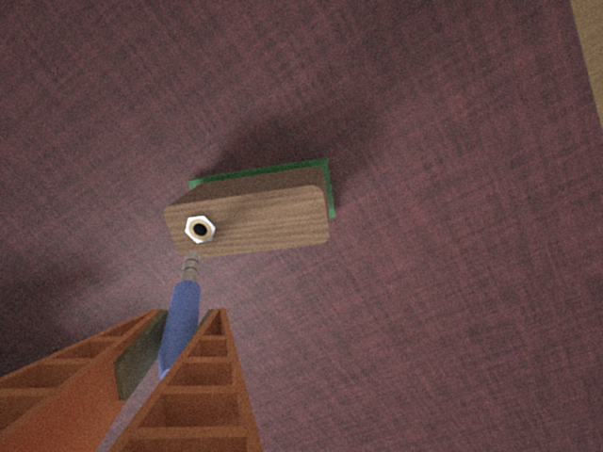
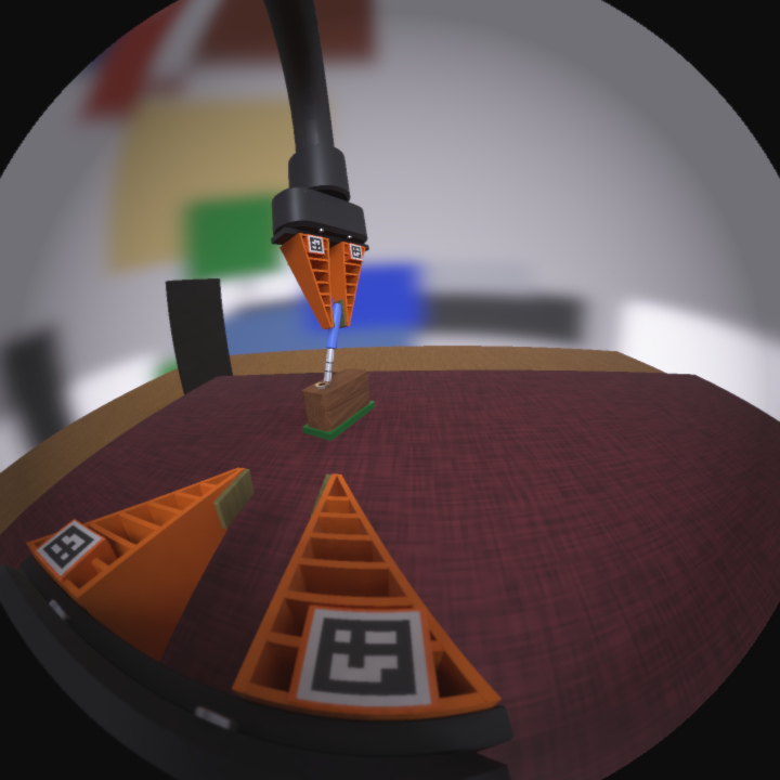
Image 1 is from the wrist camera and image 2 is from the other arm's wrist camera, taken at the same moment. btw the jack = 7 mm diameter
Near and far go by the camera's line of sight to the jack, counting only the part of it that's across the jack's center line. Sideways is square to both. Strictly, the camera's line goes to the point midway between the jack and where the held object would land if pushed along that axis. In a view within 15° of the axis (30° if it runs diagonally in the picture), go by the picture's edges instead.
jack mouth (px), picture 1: [200, 229]
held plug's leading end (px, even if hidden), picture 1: [192, 256]
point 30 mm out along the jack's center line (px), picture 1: [167, 264]
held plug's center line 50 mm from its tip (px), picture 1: [181, 326]
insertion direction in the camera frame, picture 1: [0.06, -0.38, 0.92]
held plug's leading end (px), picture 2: [327, 382]
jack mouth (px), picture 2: [322, 384]
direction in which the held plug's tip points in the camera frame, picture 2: [-0.11, 0.99, 0.02]
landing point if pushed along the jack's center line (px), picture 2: [327, 387]
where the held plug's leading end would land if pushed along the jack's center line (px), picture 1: [196, 251]
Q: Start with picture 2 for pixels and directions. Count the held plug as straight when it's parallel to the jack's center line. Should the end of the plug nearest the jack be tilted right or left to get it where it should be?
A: right
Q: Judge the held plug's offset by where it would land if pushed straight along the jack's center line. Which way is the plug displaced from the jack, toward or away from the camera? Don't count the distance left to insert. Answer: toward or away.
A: toward
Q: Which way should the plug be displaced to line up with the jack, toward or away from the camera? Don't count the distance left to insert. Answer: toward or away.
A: away
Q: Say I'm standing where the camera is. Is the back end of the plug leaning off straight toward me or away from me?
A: Away
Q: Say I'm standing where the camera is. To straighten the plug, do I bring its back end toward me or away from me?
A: Toward
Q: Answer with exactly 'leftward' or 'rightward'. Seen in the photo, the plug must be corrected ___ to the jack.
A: leftward
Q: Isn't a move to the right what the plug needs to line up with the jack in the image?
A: No
